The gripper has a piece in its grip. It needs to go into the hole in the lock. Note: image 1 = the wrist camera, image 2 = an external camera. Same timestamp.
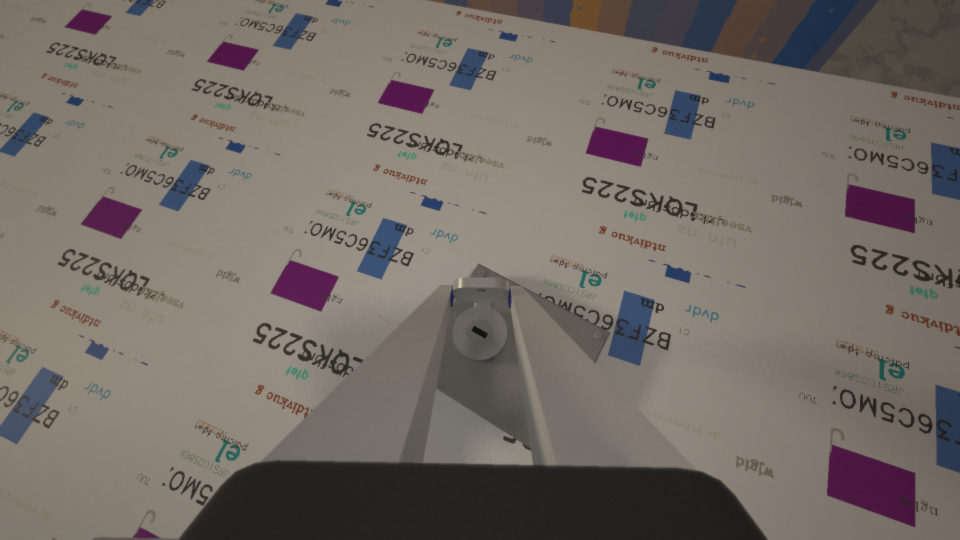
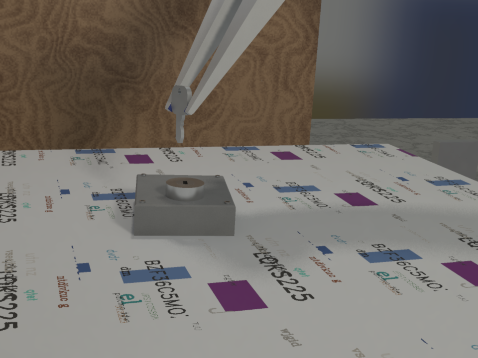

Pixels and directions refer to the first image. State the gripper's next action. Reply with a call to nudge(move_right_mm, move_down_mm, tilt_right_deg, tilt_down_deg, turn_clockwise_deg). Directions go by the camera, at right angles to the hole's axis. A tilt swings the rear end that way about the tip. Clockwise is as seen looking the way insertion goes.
nudge(-2.7, 3.9, -4, -3, 30)
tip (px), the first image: (480, 308)
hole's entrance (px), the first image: (479, 332)
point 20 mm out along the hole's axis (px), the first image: (476, 322)
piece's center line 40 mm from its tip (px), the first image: (481, 283)
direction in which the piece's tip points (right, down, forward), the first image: [0.00, 0.32, 0.95]
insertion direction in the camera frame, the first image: [0.07, 0.37, 0.93]
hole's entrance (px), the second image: (185, 182)
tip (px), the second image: (180, 142)
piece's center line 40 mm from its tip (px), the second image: (181, 87)
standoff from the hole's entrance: 29.7 mm
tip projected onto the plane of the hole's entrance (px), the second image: (178, 182)
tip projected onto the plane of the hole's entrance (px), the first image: (484, 324)

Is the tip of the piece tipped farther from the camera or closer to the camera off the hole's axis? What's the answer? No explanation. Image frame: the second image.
closer
